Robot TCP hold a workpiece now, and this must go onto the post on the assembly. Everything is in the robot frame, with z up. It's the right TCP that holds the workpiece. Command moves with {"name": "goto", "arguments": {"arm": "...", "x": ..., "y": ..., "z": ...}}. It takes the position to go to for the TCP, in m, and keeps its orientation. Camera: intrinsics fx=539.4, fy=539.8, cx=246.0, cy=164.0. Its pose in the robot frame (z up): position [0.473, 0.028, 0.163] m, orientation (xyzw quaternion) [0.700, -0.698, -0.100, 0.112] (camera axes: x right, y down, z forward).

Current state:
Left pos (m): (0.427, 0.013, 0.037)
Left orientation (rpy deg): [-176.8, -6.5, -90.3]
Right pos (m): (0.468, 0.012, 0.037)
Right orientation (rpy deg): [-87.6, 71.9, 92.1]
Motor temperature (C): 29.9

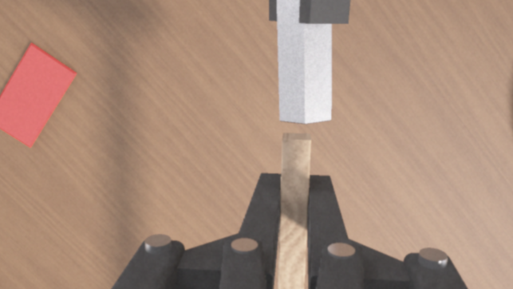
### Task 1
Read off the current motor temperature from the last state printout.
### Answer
29.9 C
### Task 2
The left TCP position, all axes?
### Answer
(0.427, 0.013, 0.037)
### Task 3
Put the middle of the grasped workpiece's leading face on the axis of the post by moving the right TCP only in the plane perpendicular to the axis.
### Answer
{"name": "goto", "arguments": {"arm": "right", "x": 0.468, "y": 0.015, "z": 0.045}}
